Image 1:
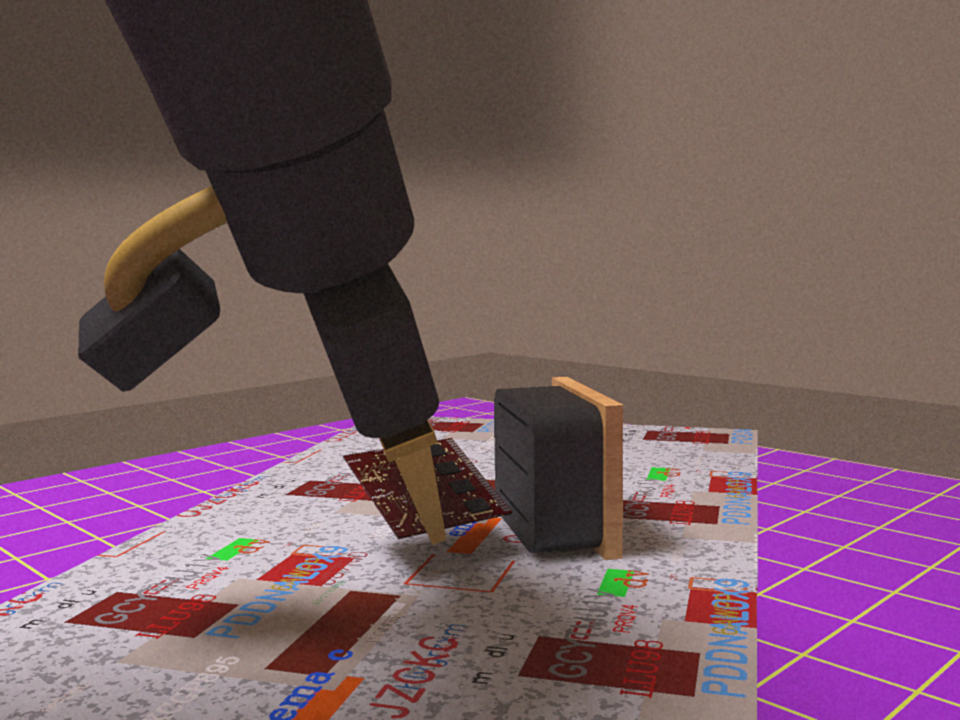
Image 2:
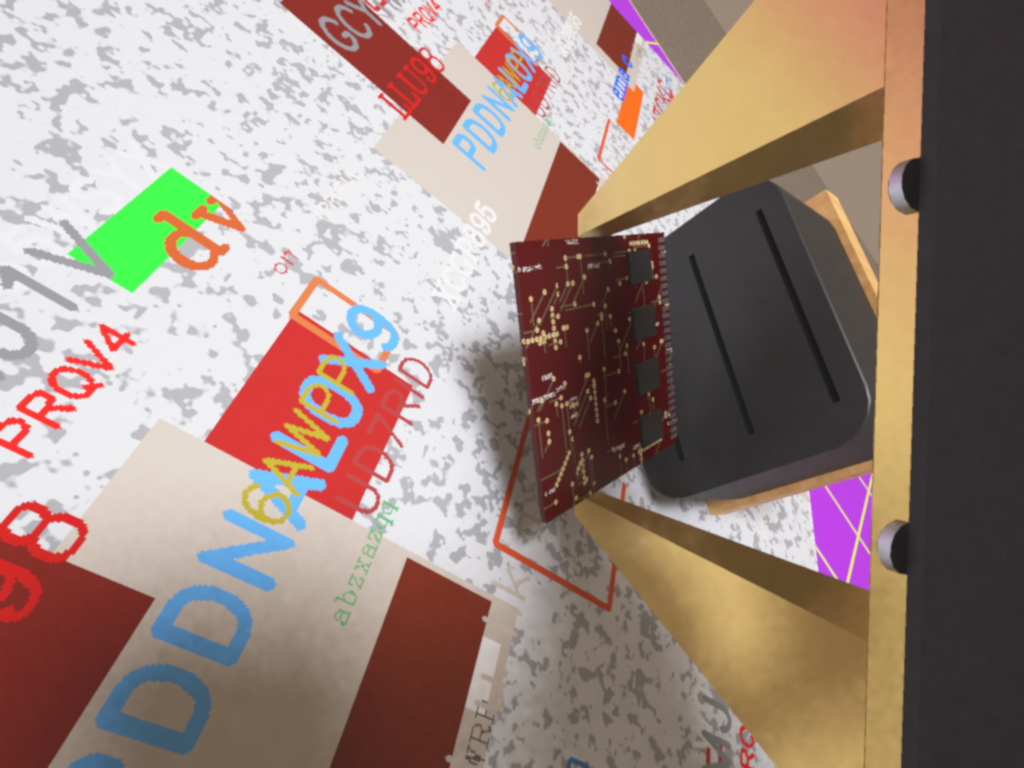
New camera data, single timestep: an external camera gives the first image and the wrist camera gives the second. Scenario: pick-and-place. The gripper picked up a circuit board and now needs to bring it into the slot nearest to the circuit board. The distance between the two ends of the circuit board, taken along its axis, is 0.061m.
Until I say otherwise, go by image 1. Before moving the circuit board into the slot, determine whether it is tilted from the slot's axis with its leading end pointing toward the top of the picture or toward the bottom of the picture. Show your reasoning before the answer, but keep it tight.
Leading end at (480, 474)
50 mm back along its center line: (390, 491)
If it were straight, that would be at (377, 481)
The difference has a component of 10.3 px toward the bottom of the picture
At about 2.16 px/mm, that's 10.3 / 2.16 = 4.8 mm
Its tail end leans asin(4.8 / 50) = 6° that way, so its leading end points toward the top of the picture
Final answer: up
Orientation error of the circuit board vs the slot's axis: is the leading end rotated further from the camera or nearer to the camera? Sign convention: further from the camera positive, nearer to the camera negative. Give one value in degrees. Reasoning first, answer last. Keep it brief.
If it were straight, the circuit board would be seen about 79° from end-on
It's seen about 58° from end-on
Its tail end leans 79 - 58 = 21° nearer to the camera, so its leading end points further from the camera
Final answer: 21
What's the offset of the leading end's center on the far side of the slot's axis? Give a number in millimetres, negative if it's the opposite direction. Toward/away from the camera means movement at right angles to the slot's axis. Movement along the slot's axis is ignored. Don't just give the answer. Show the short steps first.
Image 1: leading end at (480, 474), slot at (512, 459)
Image 2: leading end at (668, 339), slot at (719, 338)
Let g be the gap along the axis, d the offset away from image 1's camera, and s the offset downward in image 1
s ≈ 5.8 mm
In image 1 it looks 16.0 mm out along the axis: 0.97 g + 0.23 d = 16.0
In image 2 it looks 12.3 mm out along the axis: 0.56 g + 0.7 d + 0.45 s = 12.3
Solving: g = 16.3 mm, d = 0.8 mm
Final answer: 0.8
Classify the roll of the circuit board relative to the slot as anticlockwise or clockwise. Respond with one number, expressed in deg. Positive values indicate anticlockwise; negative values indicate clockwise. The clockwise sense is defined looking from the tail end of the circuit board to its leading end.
-27
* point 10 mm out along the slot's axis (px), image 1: (492, 461)
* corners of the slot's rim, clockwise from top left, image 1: (499, 445), (527, 472), (527, 476), (499, 448)
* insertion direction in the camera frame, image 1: [0.98, -0.05, 0.20]
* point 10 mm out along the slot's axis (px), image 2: (699, 332)
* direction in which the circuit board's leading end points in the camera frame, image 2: [0.66, -0.22, 0.72]
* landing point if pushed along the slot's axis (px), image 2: (702, 349)
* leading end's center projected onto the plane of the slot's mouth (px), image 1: (513, 472)
